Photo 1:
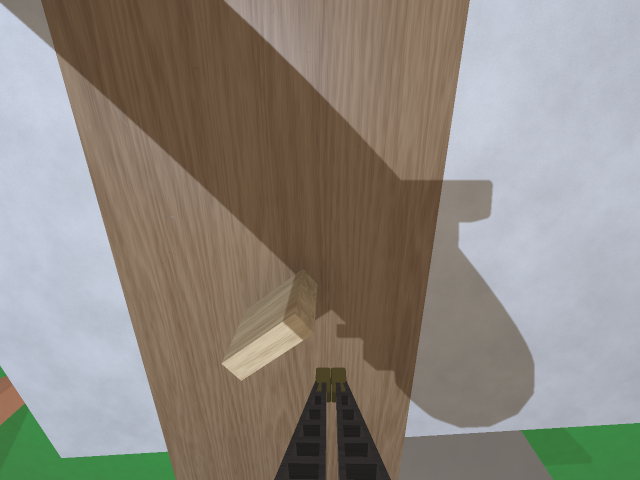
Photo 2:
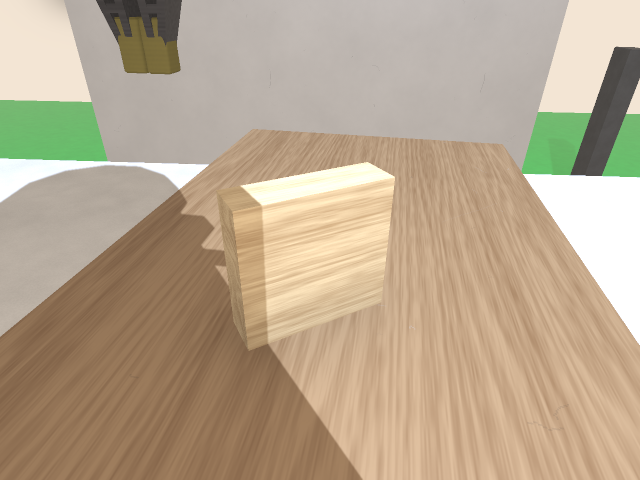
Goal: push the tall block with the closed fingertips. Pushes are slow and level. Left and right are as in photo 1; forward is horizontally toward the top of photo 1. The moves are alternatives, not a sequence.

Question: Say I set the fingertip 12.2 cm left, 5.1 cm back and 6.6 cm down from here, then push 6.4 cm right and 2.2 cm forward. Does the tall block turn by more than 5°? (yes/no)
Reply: no

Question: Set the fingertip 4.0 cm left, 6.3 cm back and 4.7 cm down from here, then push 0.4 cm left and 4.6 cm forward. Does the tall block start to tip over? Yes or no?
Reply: Yes

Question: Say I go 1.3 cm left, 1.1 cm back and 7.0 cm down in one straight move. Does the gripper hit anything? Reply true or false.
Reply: true

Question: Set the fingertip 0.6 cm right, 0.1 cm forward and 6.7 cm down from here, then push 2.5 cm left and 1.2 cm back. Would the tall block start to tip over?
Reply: No.

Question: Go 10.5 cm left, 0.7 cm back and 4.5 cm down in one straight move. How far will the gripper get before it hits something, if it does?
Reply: All the way

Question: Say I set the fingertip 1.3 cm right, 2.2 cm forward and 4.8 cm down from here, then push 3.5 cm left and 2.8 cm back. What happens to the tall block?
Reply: It slides along with almost no turn.

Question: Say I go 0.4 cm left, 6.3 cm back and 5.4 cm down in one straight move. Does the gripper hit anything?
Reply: No

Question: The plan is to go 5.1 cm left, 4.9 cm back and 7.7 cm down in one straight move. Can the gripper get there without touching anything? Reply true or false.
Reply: false

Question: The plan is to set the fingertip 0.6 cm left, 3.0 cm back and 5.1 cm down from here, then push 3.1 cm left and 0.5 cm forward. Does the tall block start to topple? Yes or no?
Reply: Yes

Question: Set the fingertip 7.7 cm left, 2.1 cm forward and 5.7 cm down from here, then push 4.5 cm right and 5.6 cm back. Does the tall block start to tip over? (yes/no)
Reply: yes
